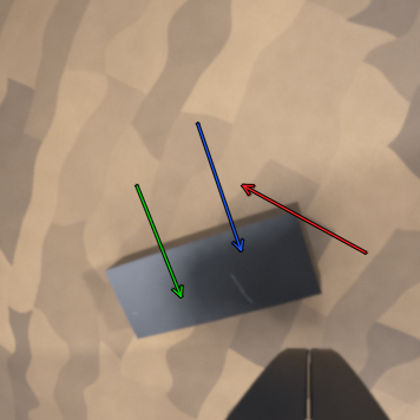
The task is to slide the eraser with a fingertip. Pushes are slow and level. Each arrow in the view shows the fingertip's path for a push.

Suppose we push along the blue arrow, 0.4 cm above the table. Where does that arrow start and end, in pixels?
From (197, 123) to (240, 250)

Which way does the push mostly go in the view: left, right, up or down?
down

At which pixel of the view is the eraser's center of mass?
(211, 273)

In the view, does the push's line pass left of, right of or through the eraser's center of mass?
Right of it

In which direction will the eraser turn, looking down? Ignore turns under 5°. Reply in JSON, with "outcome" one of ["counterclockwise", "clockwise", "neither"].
{"outcome": "clockwise"}
